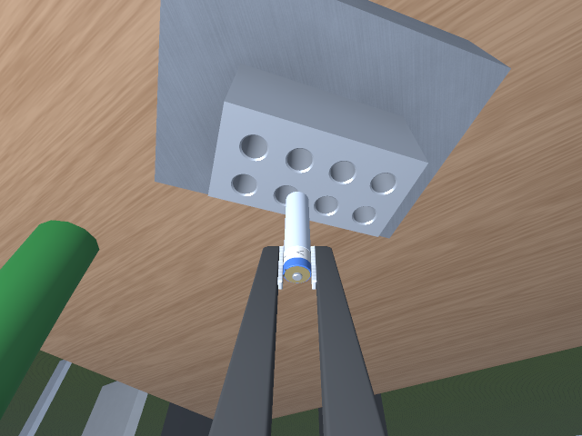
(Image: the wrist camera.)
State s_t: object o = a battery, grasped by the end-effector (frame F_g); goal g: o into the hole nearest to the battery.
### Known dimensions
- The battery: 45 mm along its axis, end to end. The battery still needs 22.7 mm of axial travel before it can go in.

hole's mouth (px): [299, 160]
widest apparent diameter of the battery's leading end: 22 px
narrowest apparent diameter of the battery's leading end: 17 px
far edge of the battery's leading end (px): [297, 208]
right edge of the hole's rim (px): [312, 160]
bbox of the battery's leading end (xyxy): [286, 191, 308, 208]
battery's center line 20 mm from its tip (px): [297, 229]
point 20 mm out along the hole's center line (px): [299, 184]
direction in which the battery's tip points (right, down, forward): [0.00, -0.67, 0.74]
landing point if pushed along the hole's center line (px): [297, 172]
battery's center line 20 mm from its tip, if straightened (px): [297, 229]

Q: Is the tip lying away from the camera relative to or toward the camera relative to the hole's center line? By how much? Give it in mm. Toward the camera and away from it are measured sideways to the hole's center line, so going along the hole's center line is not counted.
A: 7.2 mm away

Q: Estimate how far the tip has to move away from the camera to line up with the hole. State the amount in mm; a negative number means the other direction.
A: -7.2

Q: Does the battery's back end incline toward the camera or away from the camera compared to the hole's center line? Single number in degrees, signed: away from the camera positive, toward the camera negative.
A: 0

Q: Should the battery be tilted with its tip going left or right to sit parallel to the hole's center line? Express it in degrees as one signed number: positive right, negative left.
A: 0
